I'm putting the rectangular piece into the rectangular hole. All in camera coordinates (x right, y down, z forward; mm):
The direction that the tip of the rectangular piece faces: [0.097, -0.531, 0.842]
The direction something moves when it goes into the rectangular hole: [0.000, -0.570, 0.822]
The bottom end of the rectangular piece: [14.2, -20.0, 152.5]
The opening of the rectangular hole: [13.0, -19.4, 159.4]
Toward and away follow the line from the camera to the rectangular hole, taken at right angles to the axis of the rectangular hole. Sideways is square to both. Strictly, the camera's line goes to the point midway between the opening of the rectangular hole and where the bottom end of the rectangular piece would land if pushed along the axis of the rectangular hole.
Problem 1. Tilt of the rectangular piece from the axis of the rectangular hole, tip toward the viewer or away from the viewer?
Away
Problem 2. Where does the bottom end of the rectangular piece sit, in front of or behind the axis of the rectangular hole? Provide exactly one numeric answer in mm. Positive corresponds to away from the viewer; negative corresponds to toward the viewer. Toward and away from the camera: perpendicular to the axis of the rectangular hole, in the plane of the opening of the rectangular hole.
-4.1
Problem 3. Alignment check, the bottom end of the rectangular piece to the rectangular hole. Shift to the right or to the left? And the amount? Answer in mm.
Left, 2.0 mm
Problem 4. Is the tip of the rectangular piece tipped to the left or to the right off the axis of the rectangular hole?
Right
